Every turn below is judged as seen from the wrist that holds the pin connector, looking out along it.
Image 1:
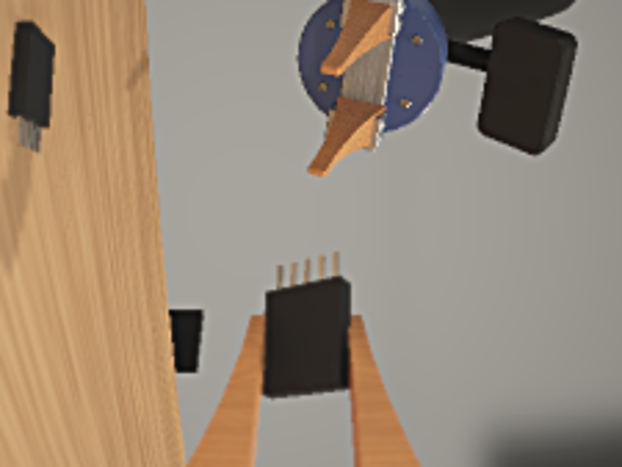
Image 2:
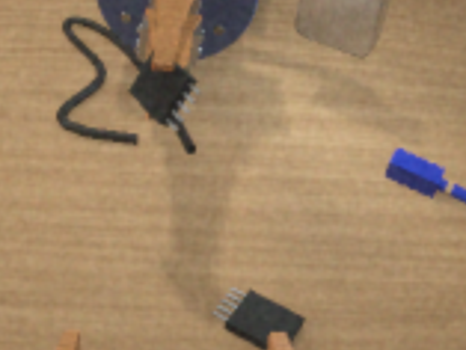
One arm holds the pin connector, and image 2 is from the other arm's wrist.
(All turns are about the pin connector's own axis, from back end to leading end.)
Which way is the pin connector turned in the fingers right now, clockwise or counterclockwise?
Counterclockwise
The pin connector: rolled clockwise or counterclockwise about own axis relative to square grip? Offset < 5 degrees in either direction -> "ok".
Counterclockwise
